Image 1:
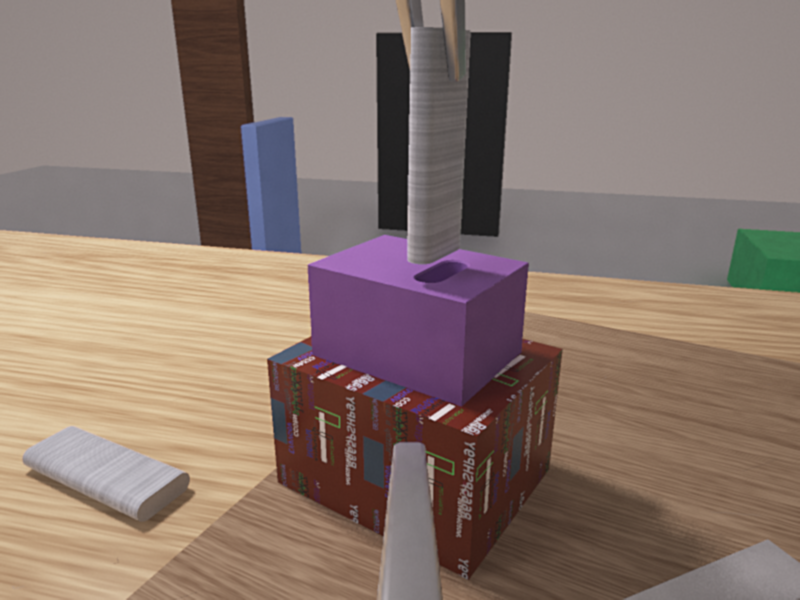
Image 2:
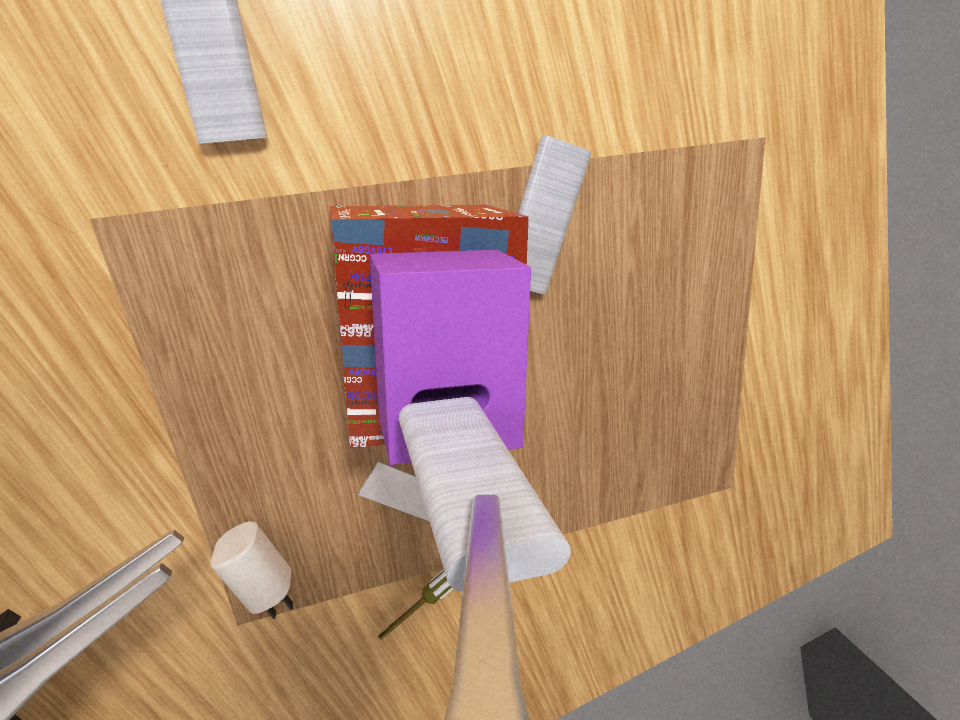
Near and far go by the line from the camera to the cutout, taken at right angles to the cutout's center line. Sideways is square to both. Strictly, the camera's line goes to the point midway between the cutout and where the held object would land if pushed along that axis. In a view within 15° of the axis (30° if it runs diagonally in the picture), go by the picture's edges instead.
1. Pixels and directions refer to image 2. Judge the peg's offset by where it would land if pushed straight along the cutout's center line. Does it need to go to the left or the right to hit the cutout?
right

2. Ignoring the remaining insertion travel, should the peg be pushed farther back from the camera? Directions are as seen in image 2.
Yes.
